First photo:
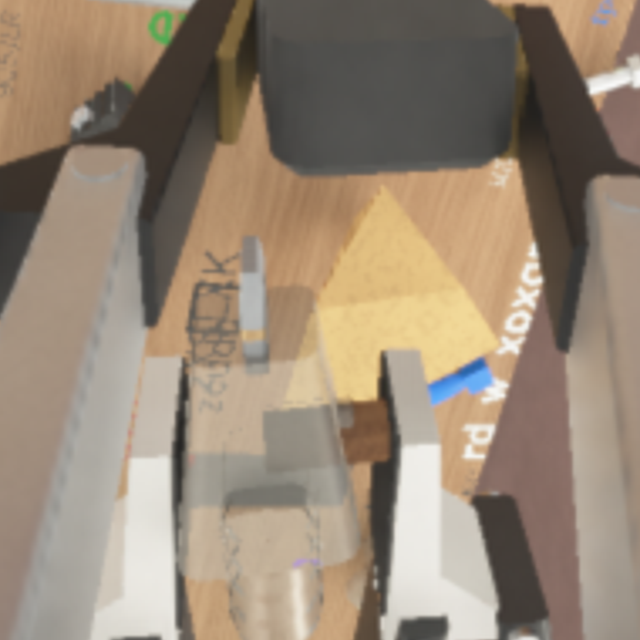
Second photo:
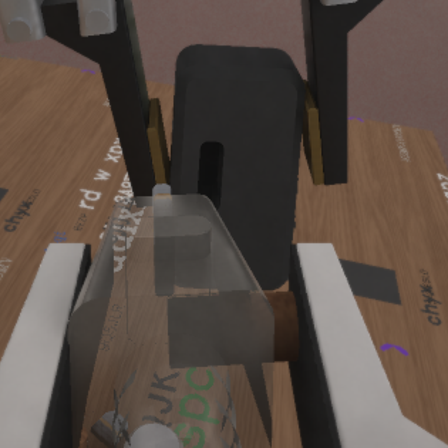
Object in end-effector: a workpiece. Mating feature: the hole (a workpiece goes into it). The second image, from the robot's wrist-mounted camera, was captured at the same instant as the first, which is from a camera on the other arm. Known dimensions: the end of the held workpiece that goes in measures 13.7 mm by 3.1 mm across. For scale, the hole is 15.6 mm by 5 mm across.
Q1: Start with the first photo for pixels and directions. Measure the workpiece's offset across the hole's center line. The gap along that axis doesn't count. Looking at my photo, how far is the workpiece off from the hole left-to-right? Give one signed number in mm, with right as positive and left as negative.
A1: -10 mm
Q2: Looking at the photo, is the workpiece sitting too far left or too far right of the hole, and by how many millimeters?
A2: Too far left, 10 mm
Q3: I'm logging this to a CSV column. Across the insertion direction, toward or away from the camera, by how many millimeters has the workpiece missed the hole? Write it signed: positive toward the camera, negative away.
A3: 4
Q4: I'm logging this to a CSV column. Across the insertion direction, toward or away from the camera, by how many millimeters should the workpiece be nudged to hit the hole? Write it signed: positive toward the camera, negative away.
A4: -4
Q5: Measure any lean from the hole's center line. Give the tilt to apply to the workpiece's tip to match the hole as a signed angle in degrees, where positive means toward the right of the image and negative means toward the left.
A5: +3°
